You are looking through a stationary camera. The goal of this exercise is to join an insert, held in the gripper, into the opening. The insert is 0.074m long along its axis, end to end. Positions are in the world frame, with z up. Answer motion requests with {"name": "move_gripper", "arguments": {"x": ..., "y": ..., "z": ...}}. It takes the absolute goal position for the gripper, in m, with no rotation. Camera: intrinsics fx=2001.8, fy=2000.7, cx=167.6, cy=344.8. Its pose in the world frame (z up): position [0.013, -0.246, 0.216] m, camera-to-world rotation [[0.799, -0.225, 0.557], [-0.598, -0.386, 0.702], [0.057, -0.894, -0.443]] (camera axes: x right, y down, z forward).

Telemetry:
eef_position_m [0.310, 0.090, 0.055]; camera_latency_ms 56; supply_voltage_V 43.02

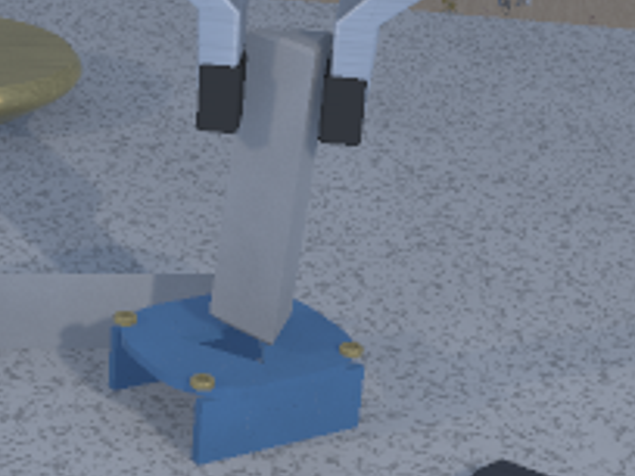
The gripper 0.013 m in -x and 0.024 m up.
{"name": "move_gripper", "arguments": {"x": 0.297, "y": 0.090, "z": 0.079}}
